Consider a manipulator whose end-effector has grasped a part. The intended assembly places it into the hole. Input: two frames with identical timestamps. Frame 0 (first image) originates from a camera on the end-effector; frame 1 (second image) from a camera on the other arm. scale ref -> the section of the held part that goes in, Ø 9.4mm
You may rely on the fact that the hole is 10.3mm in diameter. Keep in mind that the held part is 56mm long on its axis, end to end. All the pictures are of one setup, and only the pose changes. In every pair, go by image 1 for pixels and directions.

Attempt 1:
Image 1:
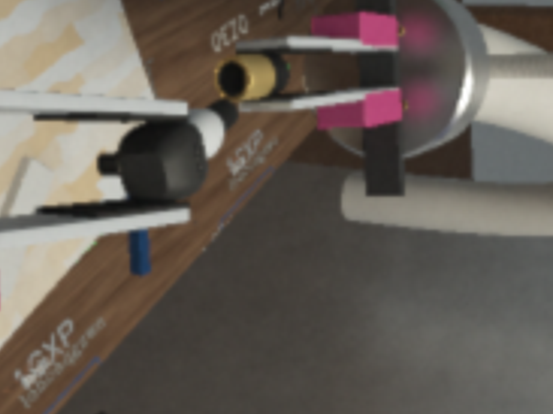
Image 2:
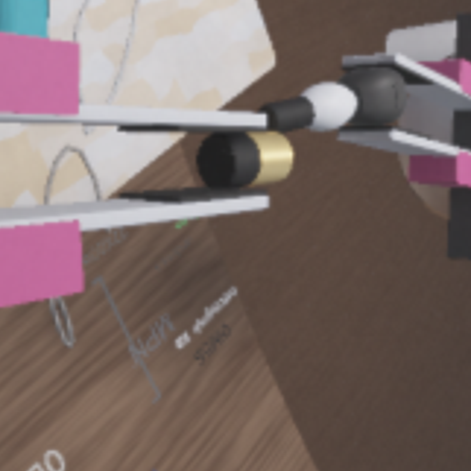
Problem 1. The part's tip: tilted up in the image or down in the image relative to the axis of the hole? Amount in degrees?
11° up
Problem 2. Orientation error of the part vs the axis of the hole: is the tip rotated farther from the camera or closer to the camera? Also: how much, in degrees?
12° farther

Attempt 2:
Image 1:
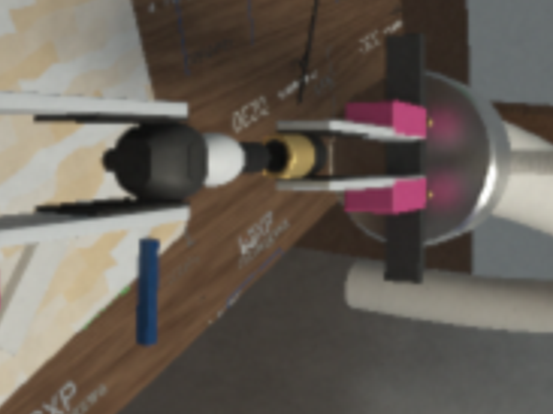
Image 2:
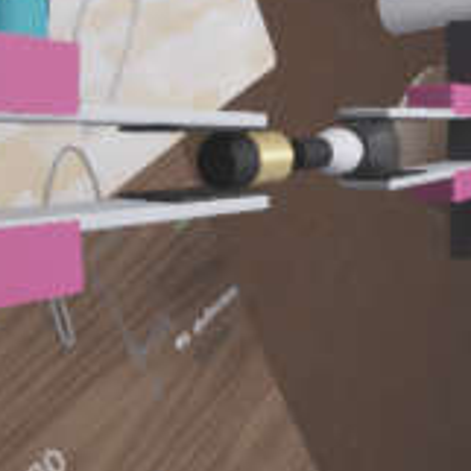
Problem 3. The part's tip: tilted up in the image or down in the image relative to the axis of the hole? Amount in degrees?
0°
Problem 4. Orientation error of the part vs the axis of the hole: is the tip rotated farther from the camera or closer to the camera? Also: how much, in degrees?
0°
